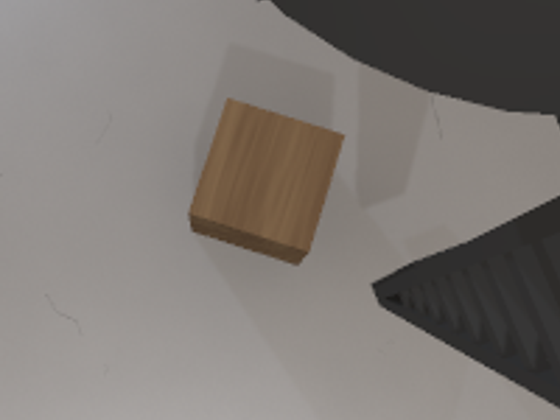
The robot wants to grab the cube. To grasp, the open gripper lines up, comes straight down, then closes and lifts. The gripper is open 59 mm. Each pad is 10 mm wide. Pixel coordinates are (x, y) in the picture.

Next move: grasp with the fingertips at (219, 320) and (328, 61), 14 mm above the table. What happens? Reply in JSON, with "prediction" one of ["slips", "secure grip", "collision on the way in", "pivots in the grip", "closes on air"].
{"prediction": "secure grip"}
